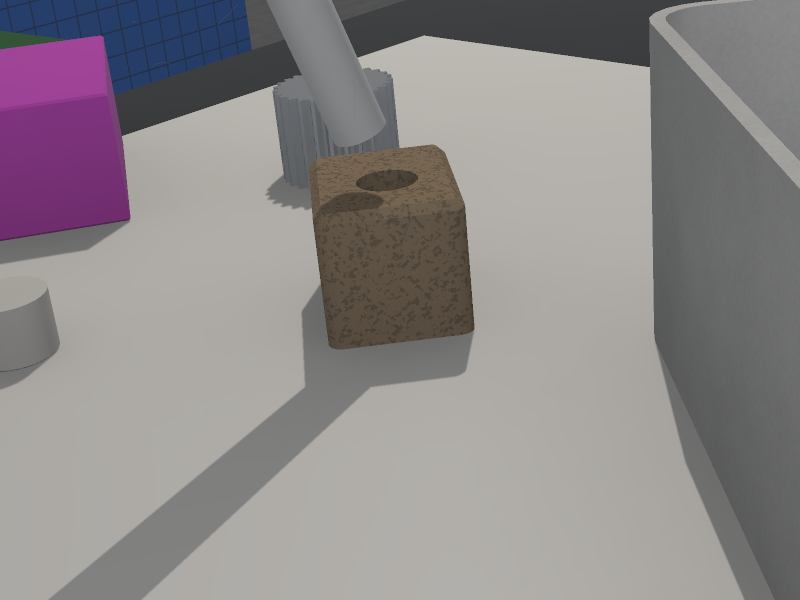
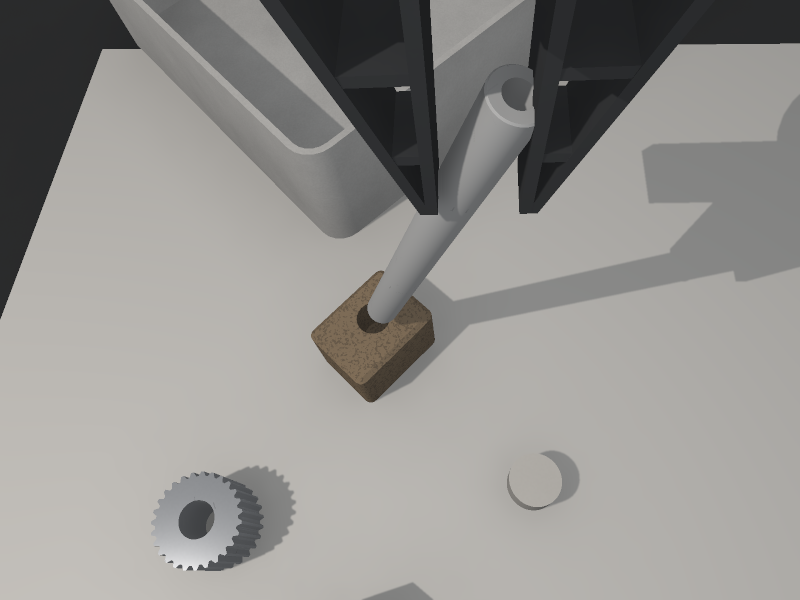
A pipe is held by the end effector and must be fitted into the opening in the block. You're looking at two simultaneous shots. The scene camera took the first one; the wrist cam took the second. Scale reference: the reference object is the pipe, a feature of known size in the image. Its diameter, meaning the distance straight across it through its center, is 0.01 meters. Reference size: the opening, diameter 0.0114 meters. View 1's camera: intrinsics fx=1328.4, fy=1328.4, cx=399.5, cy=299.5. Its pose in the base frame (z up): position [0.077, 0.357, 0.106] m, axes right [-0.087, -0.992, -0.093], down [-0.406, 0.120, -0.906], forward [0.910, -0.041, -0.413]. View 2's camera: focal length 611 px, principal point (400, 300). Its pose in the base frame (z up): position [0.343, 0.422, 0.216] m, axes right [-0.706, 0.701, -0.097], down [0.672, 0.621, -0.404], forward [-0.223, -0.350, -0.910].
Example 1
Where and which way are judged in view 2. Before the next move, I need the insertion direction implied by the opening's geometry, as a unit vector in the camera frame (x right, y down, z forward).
[0.10, 0.40, 0.91]

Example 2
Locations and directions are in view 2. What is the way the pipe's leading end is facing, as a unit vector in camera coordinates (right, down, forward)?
[-0.18, 0.26, 0.95]

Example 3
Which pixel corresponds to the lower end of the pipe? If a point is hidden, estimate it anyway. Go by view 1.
(359, 131)

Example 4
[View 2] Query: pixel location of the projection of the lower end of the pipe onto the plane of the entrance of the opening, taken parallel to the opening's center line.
(386, 320)

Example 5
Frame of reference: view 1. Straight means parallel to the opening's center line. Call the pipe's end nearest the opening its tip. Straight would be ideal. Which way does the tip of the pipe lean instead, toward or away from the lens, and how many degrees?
Away from the lens, 6°

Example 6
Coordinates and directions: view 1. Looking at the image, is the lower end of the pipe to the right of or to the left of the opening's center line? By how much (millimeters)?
left, 3.9 mm

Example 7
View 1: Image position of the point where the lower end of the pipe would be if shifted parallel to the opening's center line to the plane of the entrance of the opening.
(366, 187)

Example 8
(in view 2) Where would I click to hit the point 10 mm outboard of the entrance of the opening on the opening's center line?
(369, 306)

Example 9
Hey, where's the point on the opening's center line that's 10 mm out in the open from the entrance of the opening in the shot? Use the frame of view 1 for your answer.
(381, 127)

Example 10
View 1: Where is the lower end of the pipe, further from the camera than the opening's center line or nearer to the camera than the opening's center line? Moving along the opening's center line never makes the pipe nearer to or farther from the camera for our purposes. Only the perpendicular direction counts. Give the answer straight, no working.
nearer

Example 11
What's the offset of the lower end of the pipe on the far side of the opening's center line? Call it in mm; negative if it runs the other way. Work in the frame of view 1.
-2.6

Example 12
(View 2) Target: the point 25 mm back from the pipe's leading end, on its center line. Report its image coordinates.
(396, 286)

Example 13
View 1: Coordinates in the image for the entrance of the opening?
(386, 180)

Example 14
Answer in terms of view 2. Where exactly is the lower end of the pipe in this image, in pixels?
(382, 308)

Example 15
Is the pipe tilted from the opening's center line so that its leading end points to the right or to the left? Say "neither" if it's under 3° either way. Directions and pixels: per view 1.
right

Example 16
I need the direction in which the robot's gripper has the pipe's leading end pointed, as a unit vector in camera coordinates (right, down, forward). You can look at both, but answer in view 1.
[0.38, 0.79, 0.49]

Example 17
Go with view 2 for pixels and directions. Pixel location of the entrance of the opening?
(373, 318)
